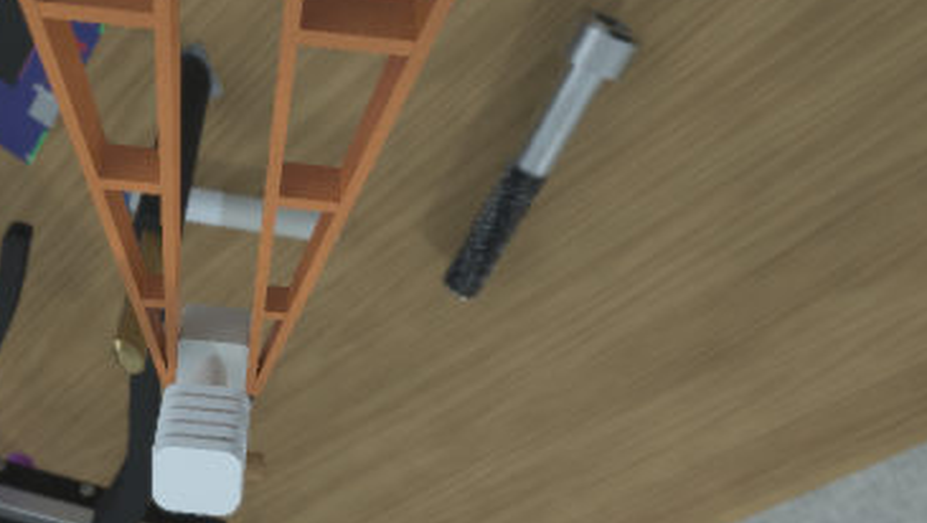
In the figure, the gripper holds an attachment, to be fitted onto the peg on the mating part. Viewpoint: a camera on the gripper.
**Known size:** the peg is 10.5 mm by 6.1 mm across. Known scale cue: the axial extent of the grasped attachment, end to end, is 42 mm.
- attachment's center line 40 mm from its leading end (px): (198, 473)
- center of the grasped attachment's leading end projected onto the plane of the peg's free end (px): (218, 323)
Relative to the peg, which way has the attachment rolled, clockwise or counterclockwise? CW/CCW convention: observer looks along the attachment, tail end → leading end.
clockwise
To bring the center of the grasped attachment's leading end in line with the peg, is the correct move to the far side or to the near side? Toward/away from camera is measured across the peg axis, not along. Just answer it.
far side
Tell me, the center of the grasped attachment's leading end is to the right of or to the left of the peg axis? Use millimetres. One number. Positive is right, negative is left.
+18.5
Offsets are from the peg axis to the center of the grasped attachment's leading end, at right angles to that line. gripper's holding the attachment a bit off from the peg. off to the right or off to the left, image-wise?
to the right
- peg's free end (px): (127, 361)
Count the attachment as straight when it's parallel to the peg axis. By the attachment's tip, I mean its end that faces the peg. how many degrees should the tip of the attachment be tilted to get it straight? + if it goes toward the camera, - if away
+3°
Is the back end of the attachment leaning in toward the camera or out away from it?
toward
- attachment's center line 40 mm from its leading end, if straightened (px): (198, 480)
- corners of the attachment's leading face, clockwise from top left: (185, 302), (252, 308), (245, 378), (182, 372)
